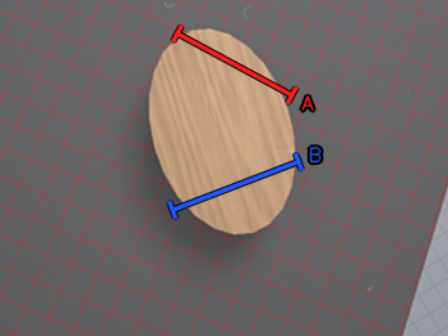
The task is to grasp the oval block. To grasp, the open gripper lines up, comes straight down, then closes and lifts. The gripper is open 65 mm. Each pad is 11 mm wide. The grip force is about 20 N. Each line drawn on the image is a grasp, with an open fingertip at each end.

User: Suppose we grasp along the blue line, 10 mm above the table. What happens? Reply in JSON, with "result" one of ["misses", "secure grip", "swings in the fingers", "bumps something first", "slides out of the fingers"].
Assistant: {"result": "secure grip"}
